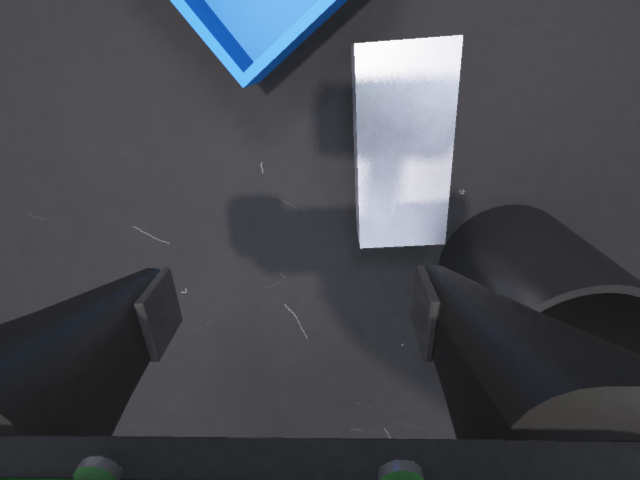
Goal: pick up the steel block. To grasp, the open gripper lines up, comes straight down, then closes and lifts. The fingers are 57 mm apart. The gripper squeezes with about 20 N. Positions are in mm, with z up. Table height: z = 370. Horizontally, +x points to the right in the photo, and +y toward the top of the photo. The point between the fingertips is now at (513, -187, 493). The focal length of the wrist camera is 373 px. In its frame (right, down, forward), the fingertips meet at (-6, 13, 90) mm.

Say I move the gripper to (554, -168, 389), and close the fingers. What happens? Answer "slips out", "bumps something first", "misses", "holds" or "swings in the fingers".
holds

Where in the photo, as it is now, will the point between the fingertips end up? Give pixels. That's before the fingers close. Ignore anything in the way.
(402, 132)

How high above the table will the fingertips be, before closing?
19 mm

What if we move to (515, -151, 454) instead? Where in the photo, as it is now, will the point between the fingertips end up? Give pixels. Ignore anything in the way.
(311, 114)

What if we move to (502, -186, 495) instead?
(247, 291)

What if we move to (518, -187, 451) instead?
(319, 222)

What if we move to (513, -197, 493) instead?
(294, 326)
